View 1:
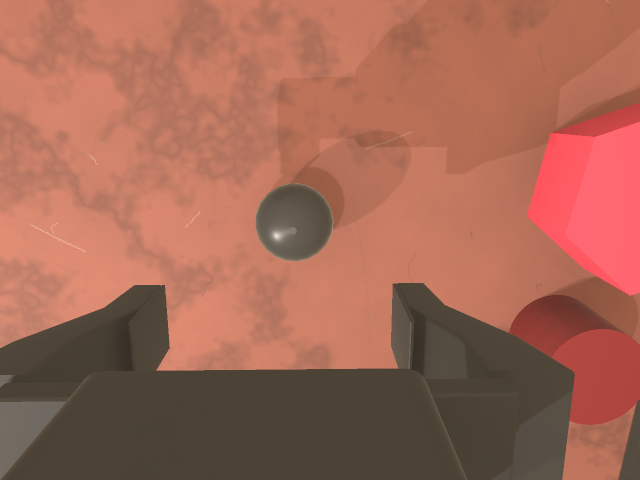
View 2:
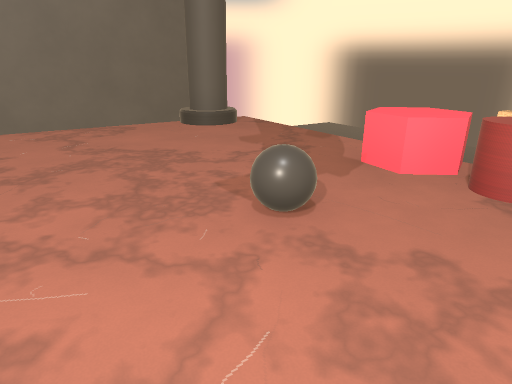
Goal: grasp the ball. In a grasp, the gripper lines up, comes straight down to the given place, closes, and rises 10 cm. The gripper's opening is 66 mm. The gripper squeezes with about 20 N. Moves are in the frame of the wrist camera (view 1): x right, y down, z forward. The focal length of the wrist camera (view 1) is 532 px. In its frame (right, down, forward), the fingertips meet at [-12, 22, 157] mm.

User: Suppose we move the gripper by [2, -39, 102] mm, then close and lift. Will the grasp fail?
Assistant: No
